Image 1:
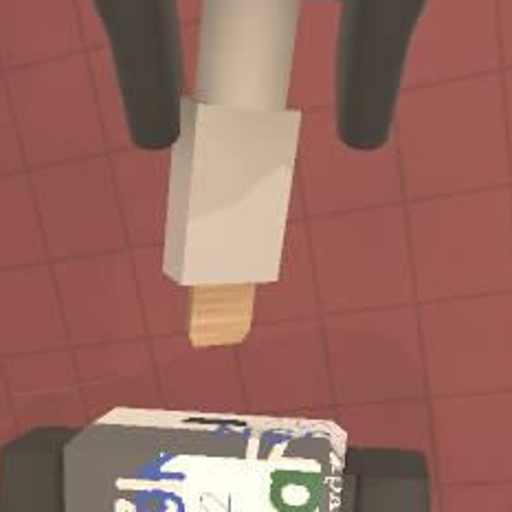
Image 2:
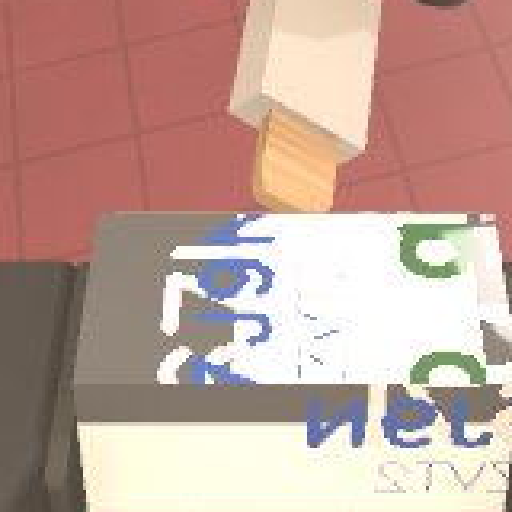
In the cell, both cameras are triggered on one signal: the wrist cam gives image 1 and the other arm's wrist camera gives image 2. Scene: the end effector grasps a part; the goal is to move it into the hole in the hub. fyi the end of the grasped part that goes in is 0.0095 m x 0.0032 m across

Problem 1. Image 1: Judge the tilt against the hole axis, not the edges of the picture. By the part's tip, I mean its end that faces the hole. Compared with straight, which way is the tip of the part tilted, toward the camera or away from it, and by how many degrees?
Away from the camera, 14°
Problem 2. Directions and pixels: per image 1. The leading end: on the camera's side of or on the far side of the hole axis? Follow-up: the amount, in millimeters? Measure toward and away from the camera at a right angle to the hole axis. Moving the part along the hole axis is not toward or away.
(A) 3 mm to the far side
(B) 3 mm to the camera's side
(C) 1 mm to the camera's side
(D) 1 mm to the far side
A
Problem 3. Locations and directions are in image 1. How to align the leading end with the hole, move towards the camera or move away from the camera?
towards
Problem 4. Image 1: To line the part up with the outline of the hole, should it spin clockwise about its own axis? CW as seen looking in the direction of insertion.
yes
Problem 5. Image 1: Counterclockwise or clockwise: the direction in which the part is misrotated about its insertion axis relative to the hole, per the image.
counterclockwise
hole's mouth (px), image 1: [215, 421]
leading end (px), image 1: [213, 341]
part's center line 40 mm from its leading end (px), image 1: [248, 28]
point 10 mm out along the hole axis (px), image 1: [216, 351]
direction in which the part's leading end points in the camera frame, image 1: [-0.13, 0.88, 0.46]
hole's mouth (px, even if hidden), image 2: [295, 272]
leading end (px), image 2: [285, 208]
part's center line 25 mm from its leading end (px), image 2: [314, 18]
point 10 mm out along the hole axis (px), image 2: [295, 194]
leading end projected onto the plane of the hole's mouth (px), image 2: [284, 293]
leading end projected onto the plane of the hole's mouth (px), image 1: [212, 416]
